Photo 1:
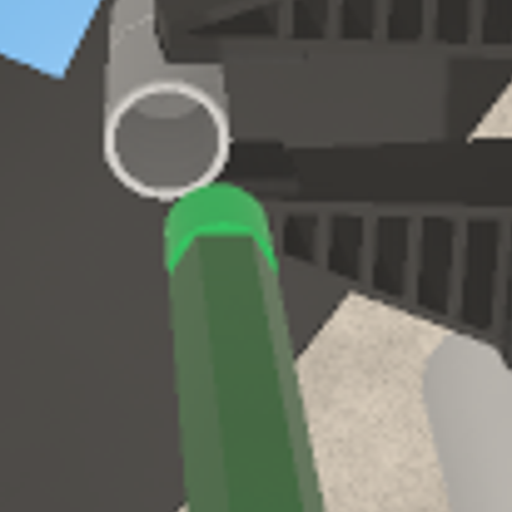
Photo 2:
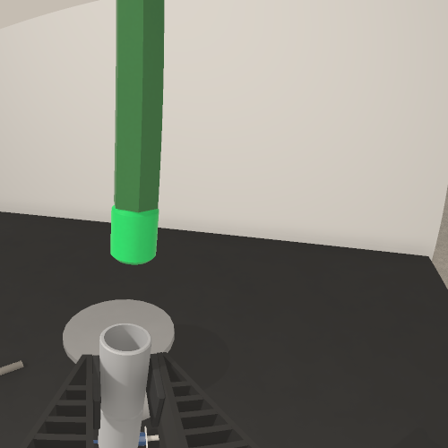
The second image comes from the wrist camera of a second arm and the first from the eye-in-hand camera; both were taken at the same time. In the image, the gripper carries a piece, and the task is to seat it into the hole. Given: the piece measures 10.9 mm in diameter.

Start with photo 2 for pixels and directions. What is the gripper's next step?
Move the piece 0.7 mm left and 4.9 mm away from the camera. Then slide it straight in.
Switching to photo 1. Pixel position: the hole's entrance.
(166, 141)
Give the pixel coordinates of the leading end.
(216, 228)
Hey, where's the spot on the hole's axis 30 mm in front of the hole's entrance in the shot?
(169, 233)
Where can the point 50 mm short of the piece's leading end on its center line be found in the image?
(247, 450)
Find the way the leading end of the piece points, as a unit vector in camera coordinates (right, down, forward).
[-0.03, -0.35, 0.94]
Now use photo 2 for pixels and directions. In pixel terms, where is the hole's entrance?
(125, 337)
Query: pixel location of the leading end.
(133, 256)
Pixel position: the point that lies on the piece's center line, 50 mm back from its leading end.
(139, 37)
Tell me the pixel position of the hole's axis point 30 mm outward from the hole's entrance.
(130, 241)
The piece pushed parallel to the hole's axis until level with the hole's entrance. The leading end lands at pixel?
(127, 348)
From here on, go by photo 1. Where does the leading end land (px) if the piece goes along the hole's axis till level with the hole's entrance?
(208, 141)
